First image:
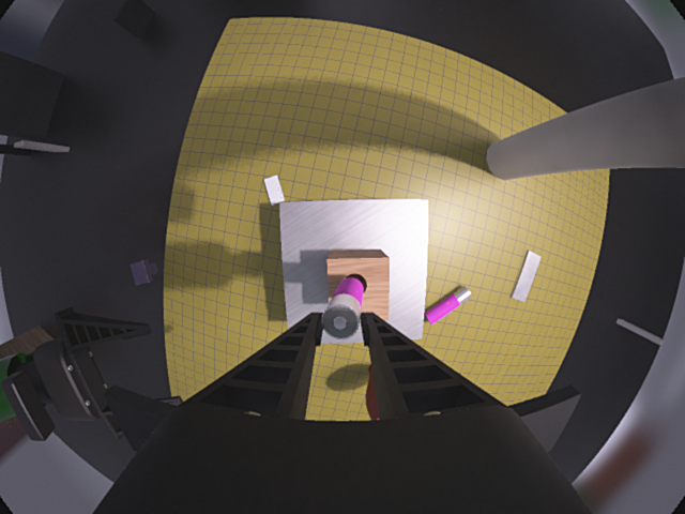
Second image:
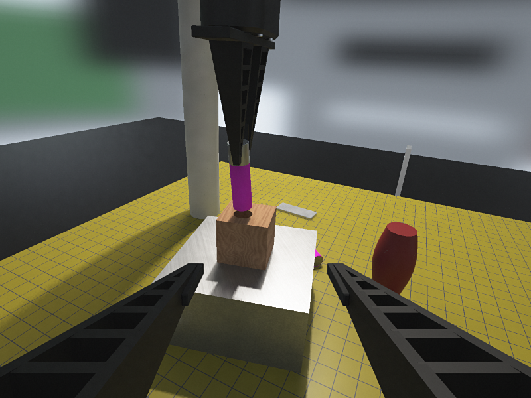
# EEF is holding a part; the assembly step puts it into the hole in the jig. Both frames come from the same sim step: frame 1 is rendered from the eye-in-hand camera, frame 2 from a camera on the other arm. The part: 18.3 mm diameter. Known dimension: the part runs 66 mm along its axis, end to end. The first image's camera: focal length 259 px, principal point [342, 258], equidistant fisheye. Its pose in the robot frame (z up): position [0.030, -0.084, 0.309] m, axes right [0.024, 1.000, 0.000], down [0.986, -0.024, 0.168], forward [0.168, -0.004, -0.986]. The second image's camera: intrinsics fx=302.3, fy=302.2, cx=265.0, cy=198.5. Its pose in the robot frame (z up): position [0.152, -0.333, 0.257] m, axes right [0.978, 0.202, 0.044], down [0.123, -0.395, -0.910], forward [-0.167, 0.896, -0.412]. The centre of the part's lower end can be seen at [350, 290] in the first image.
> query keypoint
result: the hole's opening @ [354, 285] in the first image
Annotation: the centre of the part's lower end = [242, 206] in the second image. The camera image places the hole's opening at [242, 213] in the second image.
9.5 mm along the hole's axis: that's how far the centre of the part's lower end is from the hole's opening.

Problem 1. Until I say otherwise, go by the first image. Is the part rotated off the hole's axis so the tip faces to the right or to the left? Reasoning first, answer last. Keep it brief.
Tip at [350, 290]
50 mm back along its center line: [343, 312]
If it were straight, that would be at [353, 316]
The difference has a component of 9.5 px to the left
At about 1.88 px/mm, that's 9.5 / 1.88 = 5.1 mm
Its tail end leans asin(5.1 / 50) = 6° that way, so its tip points to the right
So: right
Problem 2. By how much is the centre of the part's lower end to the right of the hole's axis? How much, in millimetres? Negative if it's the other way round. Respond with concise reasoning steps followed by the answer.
Tip at [350, 290], hole at [354, 285]
Gap along the axis ≈ 9.5 mm
Pushed straight in, it lands at [350, 286]
Its miss has a component of 4.3 px to the left
Scale that way ≈ 1.33 px/mm
Offset = 4.3 / 1.33 = 3.2 mm
So: -3.2
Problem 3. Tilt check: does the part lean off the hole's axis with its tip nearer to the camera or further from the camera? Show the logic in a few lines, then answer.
Tip at [350, 290]
50 mm back along its center line: [343, 312]
If it were straight, that would be at [353, 316]
The difference has a component of 5.3 px nearer to the camera
At about 1.73 px/mm, that's 5.3 / 1.73 = 3.1 mm
Its tail end leans asin(3.1 / 50) = 4° that way, so its tip points further from the camera
So: further
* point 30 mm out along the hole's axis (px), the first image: [356, 298]
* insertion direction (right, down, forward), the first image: [0.00, -0.17, 0.99]
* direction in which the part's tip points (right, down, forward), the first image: [0.11, -0.12, 0.99]
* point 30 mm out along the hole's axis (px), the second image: [243, 185]
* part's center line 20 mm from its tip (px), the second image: [241, 188]
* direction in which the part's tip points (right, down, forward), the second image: [0.03, 0.87, 0.50]
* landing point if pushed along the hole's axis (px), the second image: [242, 215]
